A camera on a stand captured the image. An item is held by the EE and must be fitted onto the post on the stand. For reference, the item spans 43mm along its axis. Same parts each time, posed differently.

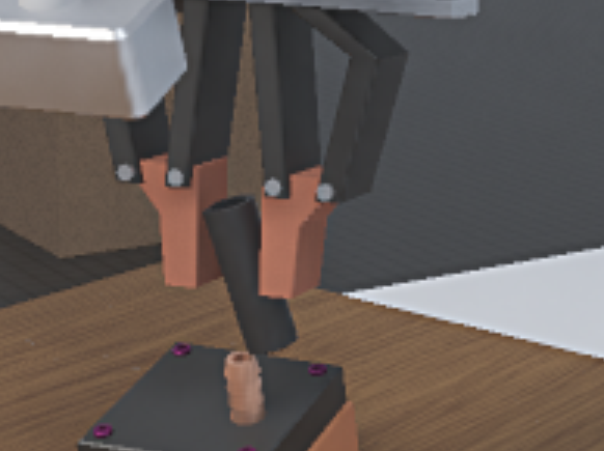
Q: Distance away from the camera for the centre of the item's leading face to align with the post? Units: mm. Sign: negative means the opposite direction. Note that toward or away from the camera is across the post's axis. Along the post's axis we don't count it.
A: -1
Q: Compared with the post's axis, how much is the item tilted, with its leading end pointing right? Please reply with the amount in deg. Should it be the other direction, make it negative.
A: +9
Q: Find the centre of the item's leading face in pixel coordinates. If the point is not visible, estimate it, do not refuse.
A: (273, 344)
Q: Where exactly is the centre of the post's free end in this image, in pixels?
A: (240, 358)
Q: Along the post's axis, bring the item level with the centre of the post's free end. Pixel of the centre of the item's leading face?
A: (274, 351)

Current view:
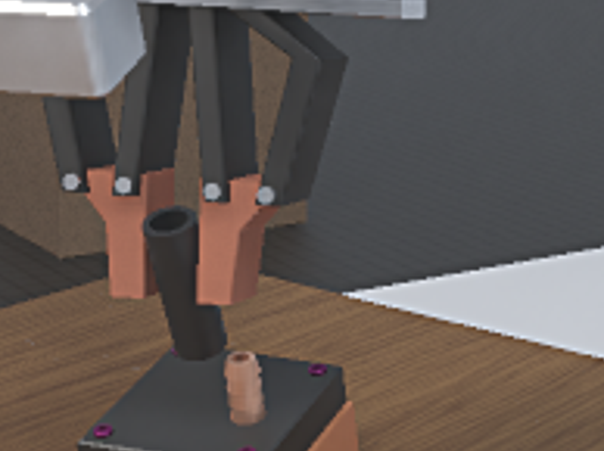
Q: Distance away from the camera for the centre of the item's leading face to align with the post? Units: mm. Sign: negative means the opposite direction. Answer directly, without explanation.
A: -6
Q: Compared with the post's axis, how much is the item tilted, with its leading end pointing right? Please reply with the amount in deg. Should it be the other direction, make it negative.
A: +5
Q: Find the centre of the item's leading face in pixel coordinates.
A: (201, 345)
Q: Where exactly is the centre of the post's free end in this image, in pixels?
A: (240, 358)
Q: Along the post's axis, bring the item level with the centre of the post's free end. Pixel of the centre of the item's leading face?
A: (202, 353)

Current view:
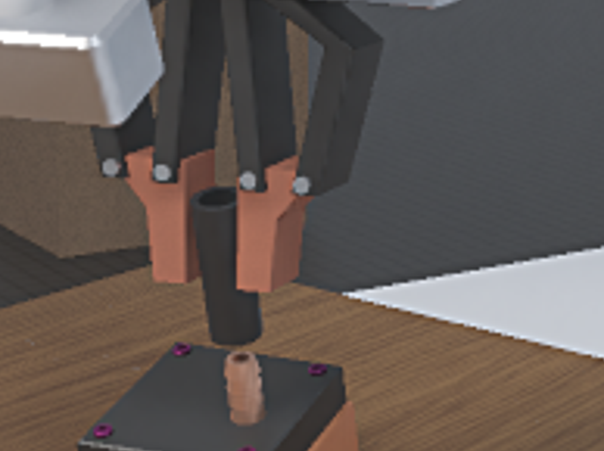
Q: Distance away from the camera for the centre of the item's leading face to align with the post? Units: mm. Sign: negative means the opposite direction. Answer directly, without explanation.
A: 0
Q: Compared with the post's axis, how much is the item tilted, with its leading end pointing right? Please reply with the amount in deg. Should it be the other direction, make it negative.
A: 0
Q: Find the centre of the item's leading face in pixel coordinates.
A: (237, 334)
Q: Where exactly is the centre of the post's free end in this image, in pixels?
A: (240, 358)
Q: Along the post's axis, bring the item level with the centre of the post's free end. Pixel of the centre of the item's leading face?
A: (240, 358)

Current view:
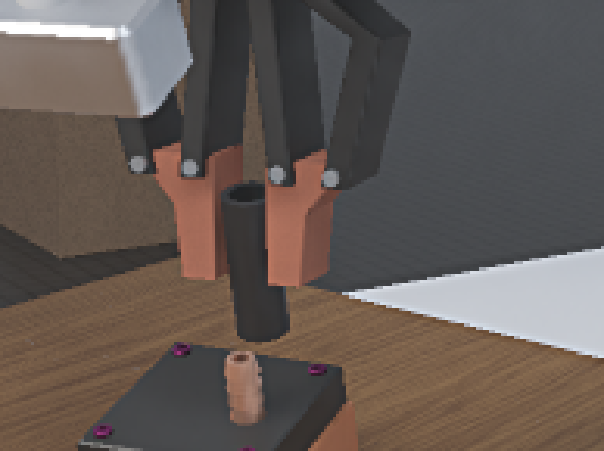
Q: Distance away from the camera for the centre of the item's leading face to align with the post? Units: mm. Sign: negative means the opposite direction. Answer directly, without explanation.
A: +4
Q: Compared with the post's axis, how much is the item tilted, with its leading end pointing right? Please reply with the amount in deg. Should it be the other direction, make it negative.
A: -1
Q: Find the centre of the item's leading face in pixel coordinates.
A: (263, 329)
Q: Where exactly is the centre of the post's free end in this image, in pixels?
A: (240, 358)
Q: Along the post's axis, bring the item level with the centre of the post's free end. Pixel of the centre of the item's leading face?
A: (267, 360)

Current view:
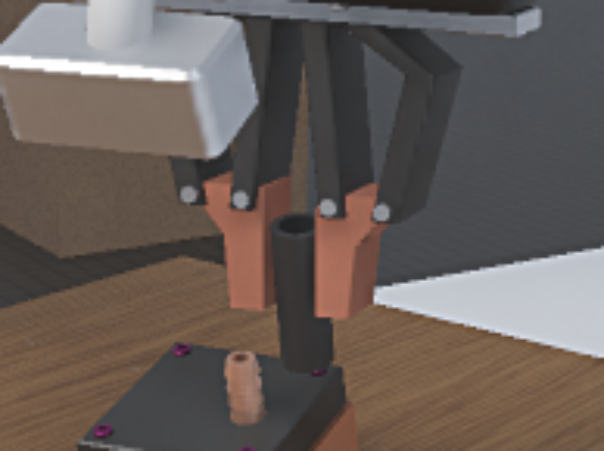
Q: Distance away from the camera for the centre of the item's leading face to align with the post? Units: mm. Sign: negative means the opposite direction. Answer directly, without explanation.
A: +8
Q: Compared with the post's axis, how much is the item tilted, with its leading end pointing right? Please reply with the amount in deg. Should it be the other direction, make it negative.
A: -2
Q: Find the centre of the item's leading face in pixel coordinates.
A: (308, 359)
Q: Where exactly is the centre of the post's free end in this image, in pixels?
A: (240, 358)
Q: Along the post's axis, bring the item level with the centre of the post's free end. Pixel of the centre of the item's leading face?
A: (308, 363)

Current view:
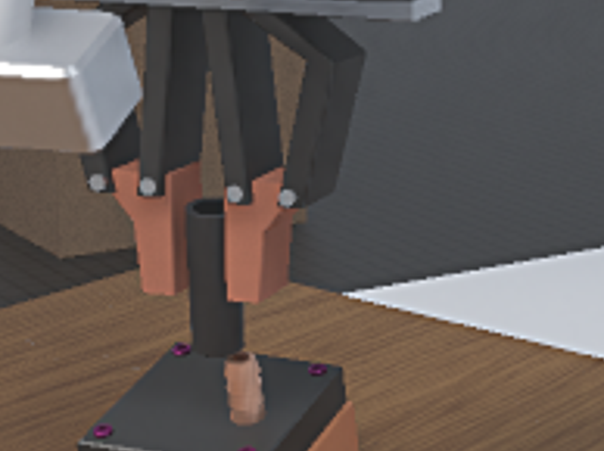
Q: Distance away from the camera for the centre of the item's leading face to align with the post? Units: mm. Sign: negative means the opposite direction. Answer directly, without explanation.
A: -6
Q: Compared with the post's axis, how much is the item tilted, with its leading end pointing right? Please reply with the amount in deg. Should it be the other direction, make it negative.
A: -5
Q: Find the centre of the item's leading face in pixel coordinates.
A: (218, 345)
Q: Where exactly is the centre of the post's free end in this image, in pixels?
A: (240, 358)
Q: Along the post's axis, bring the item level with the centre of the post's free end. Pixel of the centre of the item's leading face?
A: (219, 350)

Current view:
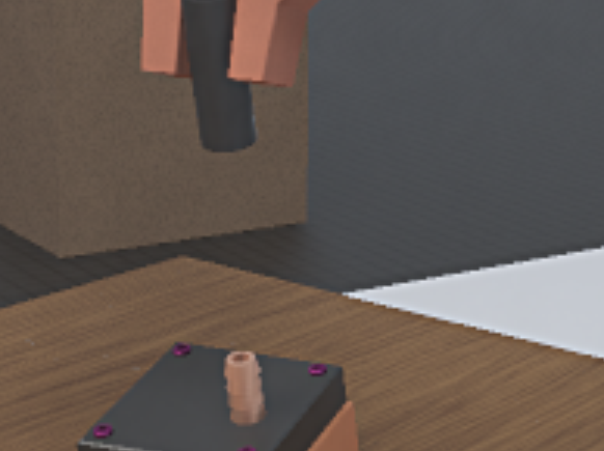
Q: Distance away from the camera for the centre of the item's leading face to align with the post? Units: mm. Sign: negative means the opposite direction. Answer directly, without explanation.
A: 0
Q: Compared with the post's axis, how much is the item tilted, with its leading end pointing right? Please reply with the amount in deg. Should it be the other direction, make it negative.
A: 0
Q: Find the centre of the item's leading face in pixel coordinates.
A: (229, 141)
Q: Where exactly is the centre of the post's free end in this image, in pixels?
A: (240, 358)
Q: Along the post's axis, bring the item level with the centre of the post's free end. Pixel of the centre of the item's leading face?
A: (257, 354)

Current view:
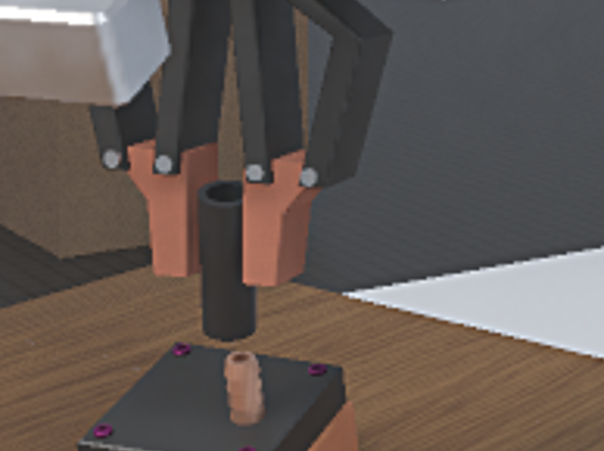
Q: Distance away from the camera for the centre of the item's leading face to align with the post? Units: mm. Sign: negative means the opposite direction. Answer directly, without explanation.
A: +3
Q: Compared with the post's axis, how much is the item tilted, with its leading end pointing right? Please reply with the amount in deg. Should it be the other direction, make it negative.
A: -5
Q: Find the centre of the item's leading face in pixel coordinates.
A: (229, 327)
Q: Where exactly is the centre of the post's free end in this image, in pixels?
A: (240, 358)
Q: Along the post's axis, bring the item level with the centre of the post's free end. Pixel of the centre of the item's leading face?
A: (235, 365)
